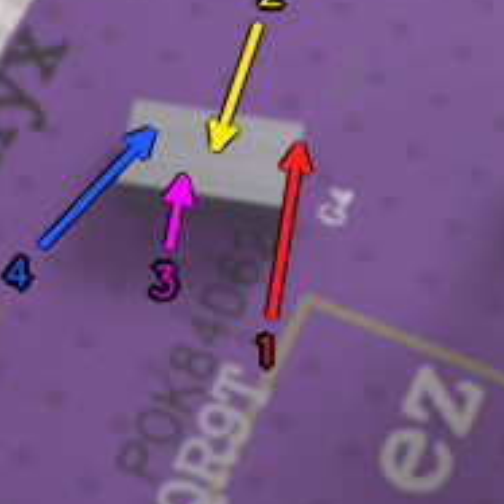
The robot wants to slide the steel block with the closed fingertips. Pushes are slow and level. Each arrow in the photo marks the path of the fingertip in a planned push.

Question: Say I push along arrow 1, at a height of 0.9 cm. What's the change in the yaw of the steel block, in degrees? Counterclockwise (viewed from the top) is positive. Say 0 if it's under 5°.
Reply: 50

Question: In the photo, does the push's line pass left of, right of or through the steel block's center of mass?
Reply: Right of it

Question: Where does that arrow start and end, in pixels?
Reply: From (271, 315) to (299, 147)
